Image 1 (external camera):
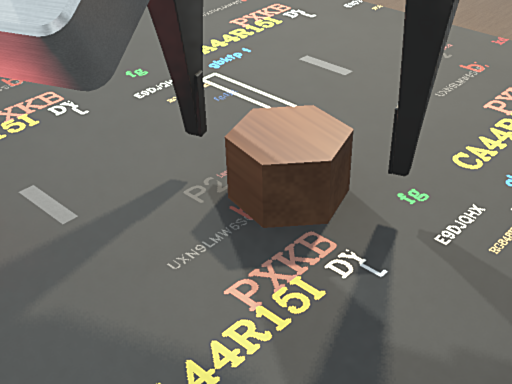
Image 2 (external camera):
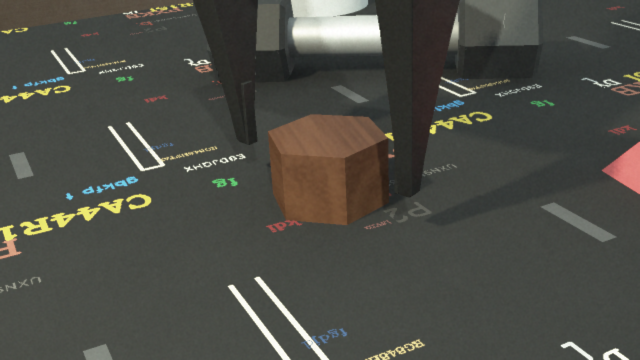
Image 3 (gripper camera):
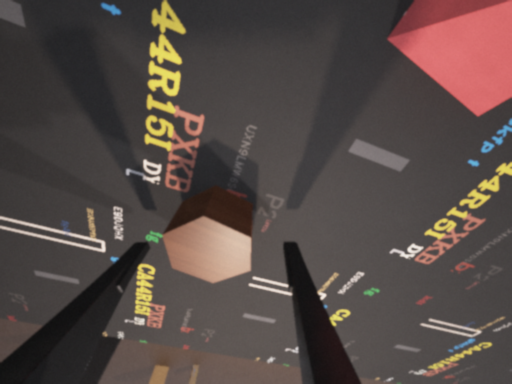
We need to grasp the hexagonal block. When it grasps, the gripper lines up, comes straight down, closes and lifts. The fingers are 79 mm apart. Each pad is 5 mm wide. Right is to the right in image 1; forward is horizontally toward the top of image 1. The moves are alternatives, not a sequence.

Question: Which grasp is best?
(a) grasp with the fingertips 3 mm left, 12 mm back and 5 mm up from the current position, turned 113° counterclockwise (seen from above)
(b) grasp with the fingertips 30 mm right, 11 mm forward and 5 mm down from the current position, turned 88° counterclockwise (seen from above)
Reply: (a)
